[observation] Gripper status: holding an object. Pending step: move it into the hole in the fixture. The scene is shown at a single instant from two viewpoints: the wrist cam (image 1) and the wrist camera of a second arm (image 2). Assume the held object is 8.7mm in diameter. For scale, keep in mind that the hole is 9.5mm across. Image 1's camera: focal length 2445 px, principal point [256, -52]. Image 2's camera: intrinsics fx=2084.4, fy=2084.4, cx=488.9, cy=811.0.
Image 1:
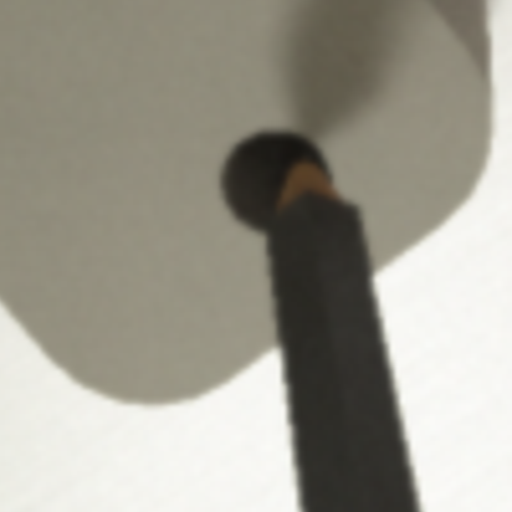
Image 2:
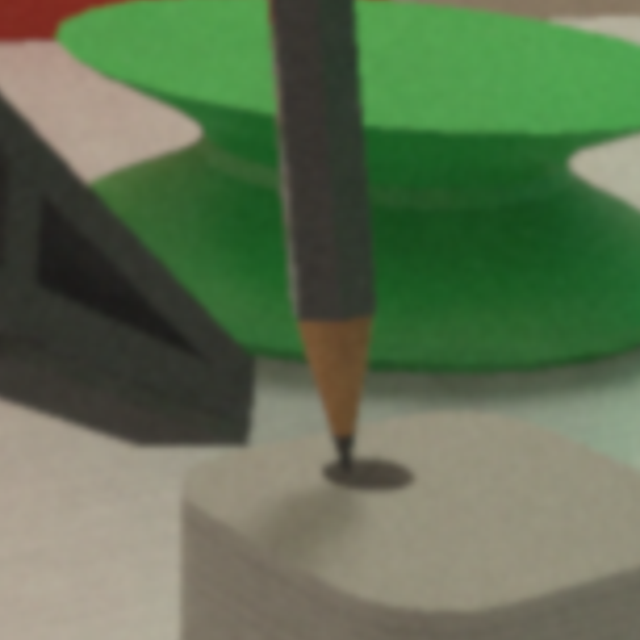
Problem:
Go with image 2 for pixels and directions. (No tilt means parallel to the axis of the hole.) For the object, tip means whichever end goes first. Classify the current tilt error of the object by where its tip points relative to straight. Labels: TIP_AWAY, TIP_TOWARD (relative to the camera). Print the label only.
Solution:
TIP_TOWARD

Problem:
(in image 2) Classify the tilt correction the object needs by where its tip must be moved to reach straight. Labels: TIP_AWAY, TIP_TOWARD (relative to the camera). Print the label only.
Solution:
TIP_AWAY

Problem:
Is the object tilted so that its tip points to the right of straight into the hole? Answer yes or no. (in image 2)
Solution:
yes

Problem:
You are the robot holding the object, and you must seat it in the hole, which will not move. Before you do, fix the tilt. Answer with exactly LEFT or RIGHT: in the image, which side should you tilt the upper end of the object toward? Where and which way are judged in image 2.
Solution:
RIGHT

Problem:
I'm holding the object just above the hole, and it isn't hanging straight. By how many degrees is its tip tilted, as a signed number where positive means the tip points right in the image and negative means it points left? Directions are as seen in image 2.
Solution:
7.4°

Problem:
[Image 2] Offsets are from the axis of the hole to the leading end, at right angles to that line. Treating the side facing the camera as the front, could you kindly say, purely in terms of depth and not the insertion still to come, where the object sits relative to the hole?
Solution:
In front of it

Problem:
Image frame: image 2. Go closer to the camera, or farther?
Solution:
Farther.

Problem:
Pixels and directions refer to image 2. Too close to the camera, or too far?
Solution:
Too close.

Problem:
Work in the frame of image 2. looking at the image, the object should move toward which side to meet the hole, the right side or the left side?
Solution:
the right side

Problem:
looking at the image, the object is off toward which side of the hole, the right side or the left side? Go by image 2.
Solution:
the left side
